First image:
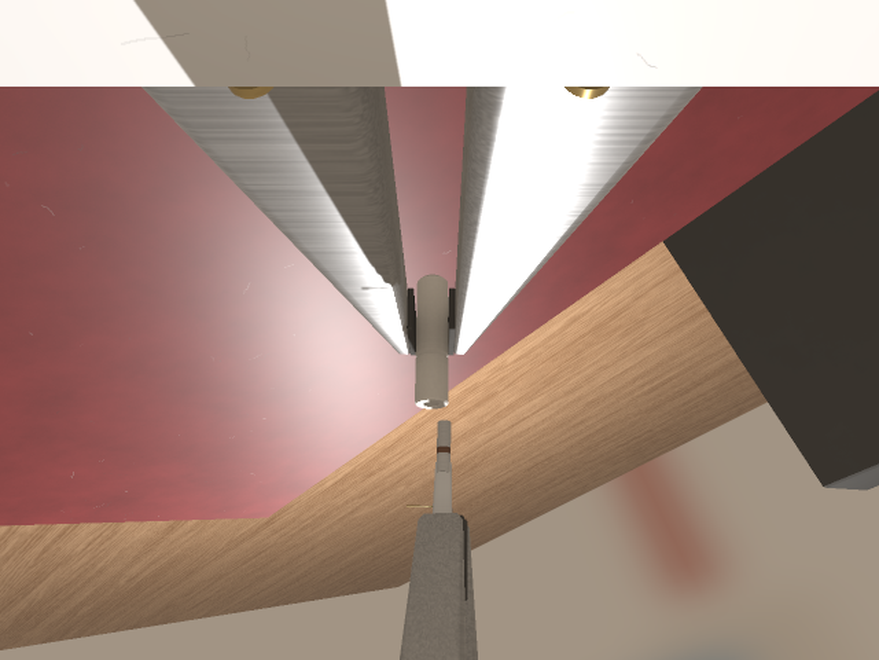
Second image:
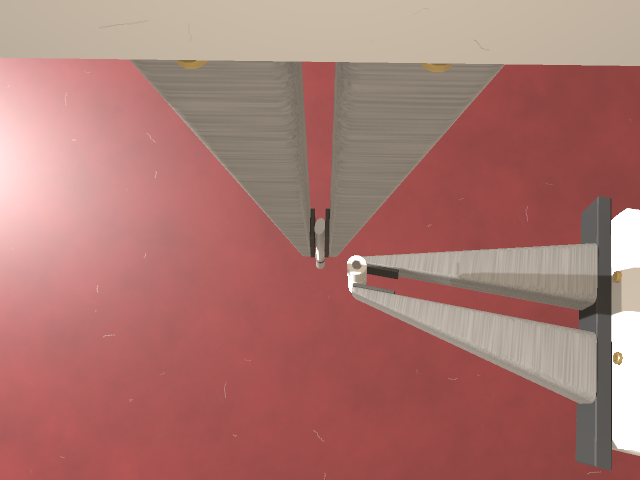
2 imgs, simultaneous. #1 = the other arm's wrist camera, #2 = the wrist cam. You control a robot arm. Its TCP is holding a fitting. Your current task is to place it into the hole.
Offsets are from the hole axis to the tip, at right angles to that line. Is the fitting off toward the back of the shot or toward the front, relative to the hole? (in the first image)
Toward the back

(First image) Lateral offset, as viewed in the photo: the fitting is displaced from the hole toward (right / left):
Right

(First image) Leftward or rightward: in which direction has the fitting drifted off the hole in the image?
Rightward

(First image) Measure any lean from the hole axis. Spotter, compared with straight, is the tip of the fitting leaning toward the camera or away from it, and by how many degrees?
Away from the camera, 4°

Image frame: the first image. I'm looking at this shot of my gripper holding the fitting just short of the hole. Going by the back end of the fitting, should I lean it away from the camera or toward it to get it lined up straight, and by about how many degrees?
Away from the camera, 4°

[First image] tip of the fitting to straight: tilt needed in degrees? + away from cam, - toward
-4°
